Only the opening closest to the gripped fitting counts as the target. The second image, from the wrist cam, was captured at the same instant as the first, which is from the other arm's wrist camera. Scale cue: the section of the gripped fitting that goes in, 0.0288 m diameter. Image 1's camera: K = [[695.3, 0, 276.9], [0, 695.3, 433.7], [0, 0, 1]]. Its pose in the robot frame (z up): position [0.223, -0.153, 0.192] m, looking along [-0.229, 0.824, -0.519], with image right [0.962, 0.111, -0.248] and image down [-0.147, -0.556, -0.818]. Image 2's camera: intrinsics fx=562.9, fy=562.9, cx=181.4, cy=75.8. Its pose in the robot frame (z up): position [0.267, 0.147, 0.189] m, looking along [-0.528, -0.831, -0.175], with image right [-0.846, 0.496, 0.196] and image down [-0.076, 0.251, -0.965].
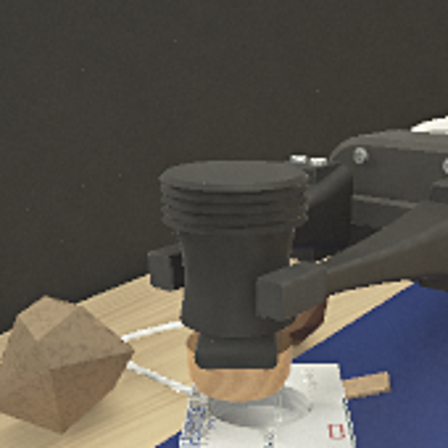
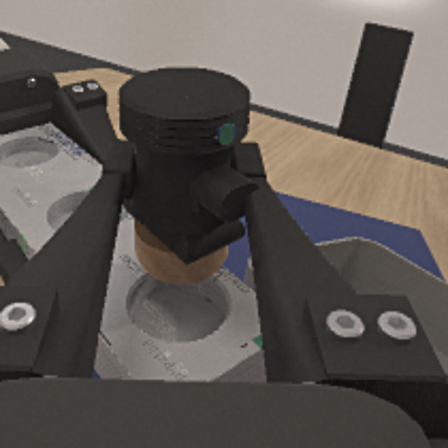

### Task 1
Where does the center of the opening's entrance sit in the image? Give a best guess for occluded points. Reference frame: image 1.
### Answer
(259, 401)

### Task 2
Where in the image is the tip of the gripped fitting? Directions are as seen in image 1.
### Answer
(239, 381)

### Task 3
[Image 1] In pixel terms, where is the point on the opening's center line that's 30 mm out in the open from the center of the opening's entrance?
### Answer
(258, 305)

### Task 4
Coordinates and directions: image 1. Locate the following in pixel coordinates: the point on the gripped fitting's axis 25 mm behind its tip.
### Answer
(237, 295)

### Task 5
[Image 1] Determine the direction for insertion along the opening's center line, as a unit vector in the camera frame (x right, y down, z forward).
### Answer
[0.00, 0.87, 0.50]

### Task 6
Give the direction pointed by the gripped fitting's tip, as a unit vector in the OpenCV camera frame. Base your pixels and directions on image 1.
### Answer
[0.00, 0.87, 0.50]

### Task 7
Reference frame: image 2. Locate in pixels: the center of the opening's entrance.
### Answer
(178, 300)

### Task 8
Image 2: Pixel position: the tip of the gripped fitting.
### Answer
(181, 256)

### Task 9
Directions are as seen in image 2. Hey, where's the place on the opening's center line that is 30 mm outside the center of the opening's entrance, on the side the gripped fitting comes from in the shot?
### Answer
(180, 216)

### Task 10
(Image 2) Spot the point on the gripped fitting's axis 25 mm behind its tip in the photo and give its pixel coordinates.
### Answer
(182, 186)

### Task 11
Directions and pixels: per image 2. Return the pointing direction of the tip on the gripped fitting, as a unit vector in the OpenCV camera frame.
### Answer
[-0.02, 0.93, 0.35]

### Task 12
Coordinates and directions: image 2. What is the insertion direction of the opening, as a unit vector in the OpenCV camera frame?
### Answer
[-0.02, 0.93, 0.35]

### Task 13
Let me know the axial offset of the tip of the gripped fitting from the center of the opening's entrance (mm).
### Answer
9.8

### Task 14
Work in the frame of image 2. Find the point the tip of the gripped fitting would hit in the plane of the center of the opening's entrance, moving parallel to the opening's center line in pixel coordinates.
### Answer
(180, 281)

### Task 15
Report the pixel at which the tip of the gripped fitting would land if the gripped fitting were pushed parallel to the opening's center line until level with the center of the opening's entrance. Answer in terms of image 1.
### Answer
(240, 411)

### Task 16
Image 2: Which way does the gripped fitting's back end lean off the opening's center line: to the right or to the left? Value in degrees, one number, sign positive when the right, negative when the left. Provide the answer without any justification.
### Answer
0

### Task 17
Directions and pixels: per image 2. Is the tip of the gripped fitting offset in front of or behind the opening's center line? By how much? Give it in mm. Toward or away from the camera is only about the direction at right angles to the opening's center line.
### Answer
8.3 mm behind
